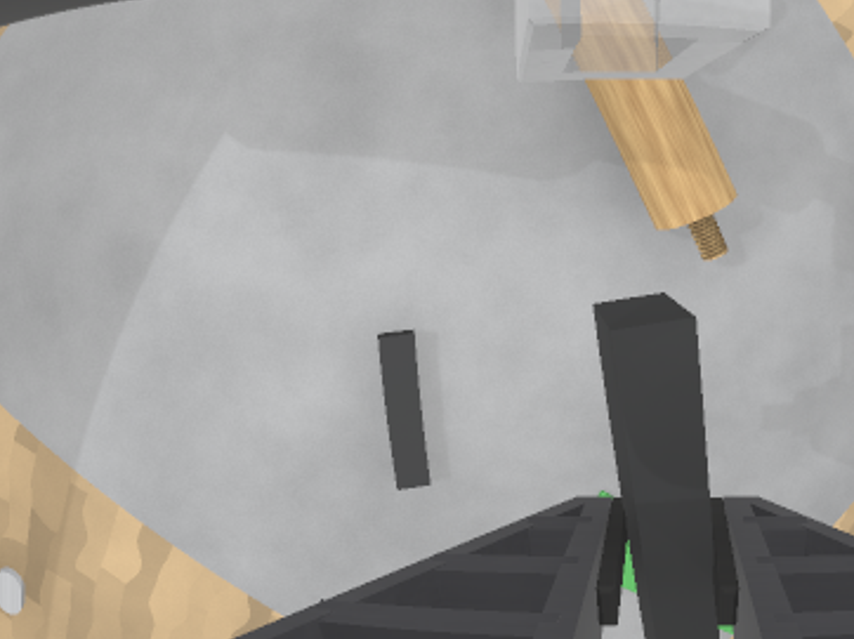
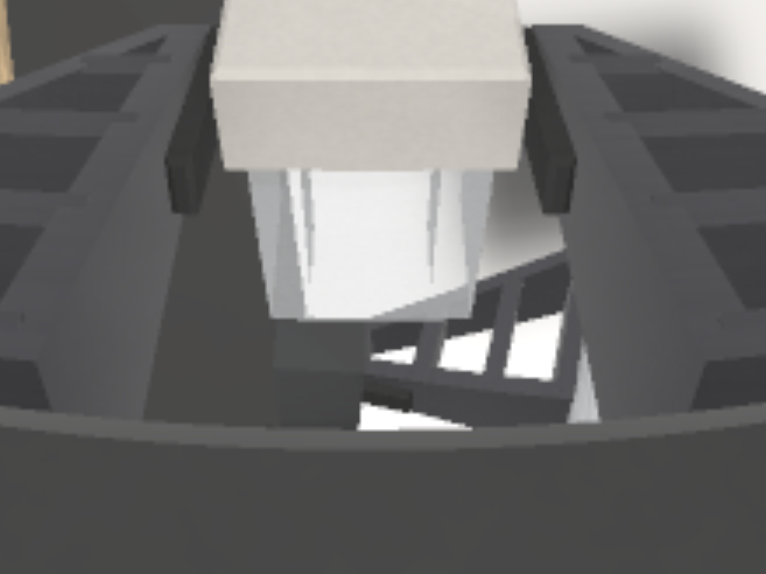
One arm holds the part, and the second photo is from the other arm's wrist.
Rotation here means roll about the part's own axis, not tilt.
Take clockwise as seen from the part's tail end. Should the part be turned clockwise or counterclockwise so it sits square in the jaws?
Counterclockwise
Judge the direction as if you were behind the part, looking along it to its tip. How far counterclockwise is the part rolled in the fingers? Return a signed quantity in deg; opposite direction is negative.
-15
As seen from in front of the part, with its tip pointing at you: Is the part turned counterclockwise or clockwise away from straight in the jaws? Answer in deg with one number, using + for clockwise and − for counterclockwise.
-15
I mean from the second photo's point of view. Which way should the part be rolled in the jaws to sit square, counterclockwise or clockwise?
Clockwise
